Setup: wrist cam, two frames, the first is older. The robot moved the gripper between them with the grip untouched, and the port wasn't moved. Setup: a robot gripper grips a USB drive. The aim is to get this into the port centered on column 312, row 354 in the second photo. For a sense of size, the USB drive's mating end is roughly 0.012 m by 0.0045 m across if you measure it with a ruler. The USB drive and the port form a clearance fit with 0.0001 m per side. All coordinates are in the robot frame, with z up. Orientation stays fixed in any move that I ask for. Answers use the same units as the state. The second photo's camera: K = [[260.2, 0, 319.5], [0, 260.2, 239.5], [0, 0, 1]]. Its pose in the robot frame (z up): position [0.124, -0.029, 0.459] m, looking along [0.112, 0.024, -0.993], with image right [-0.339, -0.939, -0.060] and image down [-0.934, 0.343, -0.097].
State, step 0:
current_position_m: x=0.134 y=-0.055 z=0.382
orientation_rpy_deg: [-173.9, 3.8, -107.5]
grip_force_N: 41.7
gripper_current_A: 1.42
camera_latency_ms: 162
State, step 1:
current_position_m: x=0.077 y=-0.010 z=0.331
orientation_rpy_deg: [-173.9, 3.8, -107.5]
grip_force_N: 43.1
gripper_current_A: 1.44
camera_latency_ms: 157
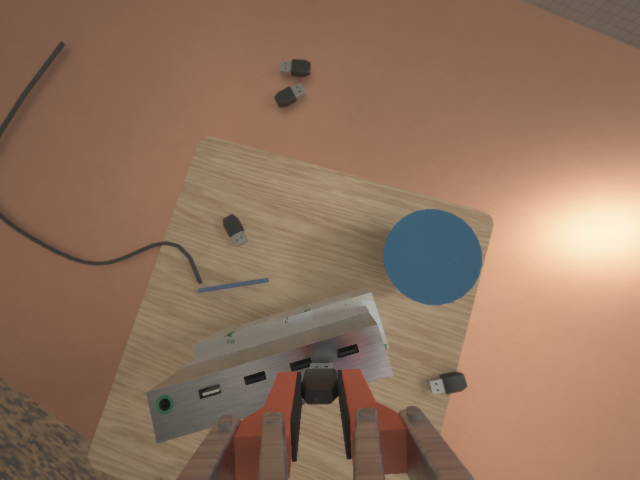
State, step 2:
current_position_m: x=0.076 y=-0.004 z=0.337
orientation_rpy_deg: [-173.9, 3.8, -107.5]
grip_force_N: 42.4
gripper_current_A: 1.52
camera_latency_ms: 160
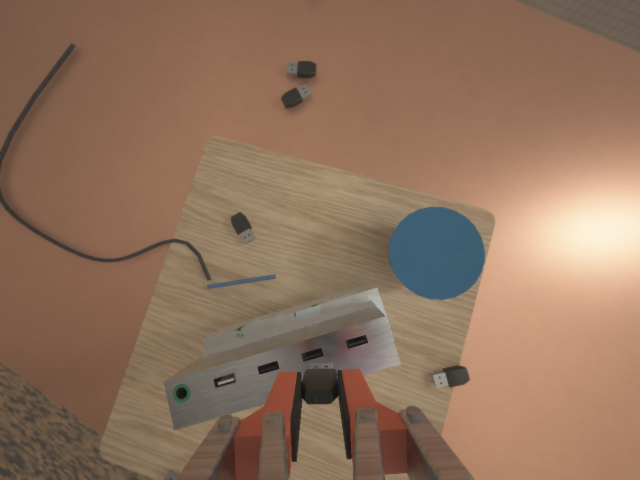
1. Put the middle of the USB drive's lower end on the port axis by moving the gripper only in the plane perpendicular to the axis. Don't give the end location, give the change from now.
x=0.005 y=0.005 z=0.000

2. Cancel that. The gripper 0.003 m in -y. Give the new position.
x=0.076 y=-0.007 z=0.337
